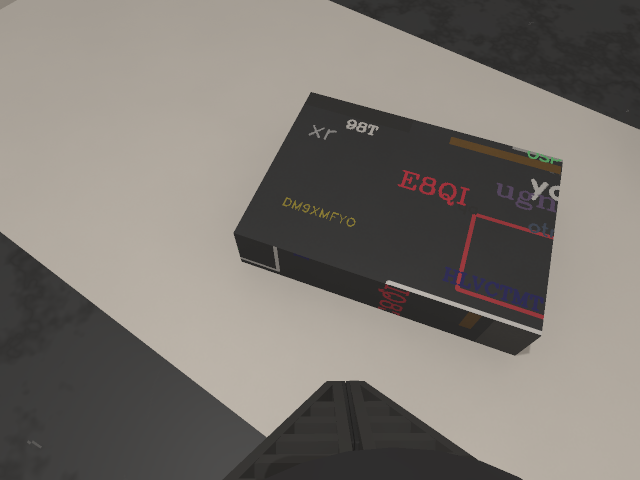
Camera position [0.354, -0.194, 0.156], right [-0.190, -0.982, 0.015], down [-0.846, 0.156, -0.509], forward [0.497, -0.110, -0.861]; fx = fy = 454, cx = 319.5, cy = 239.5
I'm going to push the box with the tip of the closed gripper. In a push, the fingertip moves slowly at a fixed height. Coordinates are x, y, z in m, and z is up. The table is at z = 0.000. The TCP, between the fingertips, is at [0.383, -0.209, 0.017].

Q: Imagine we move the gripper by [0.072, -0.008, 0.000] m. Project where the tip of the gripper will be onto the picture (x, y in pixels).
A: [325, 192]

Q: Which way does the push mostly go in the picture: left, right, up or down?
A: up

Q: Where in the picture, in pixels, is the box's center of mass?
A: [402, 210]

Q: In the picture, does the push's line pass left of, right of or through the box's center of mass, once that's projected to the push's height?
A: Left of it

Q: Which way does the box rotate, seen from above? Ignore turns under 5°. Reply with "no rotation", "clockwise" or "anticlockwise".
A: clockwise
